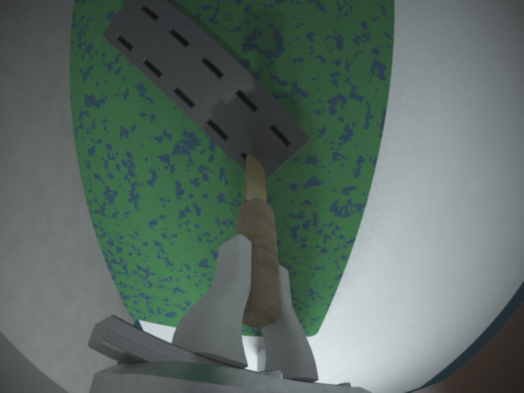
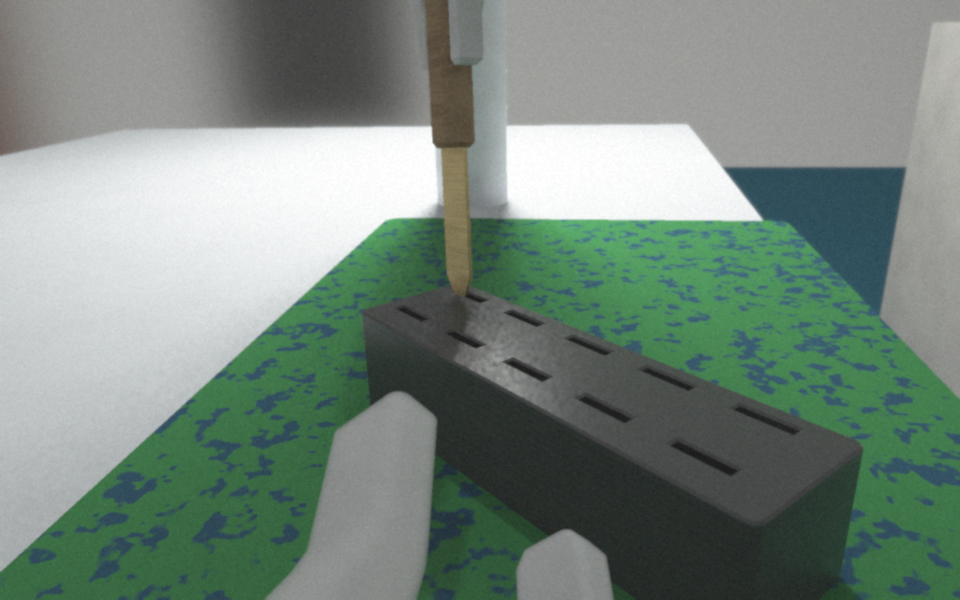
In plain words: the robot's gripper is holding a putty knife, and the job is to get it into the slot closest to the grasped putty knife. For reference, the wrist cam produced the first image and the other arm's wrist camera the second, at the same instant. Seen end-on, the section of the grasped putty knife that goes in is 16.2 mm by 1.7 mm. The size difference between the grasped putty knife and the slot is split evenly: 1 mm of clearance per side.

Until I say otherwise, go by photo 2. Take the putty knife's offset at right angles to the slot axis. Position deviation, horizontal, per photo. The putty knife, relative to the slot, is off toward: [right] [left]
Left
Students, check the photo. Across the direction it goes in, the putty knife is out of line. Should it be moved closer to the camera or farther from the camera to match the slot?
Farther
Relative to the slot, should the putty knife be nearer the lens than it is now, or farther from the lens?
Farther
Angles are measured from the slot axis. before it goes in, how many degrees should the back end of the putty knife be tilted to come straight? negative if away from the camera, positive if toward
+9°
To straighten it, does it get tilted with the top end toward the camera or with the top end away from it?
Top toward
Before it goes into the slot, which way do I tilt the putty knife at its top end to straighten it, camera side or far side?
Camera side
